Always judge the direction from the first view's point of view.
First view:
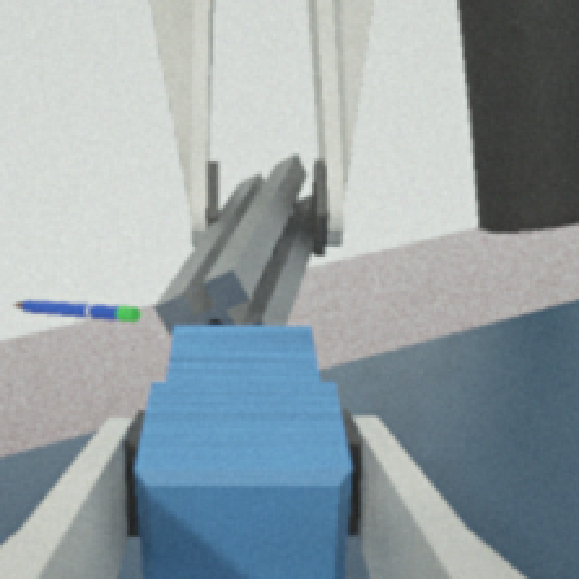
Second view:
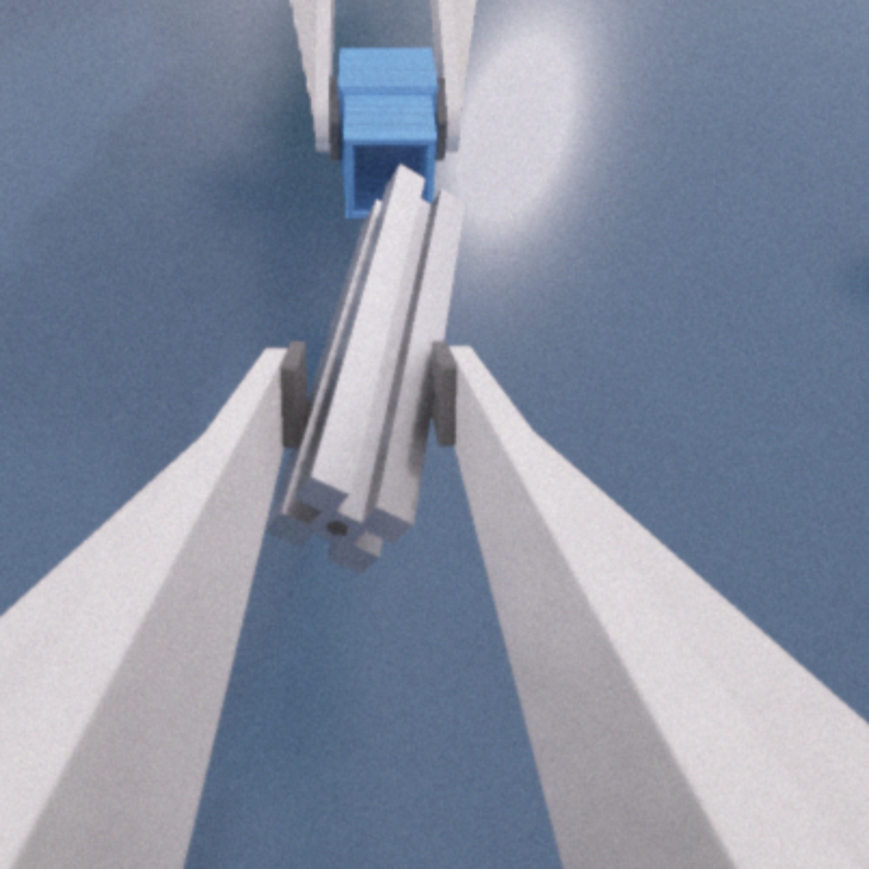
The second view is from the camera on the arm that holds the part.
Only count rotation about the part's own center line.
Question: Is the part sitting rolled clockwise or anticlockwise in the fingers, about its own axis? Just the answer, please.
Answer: anticlockwise
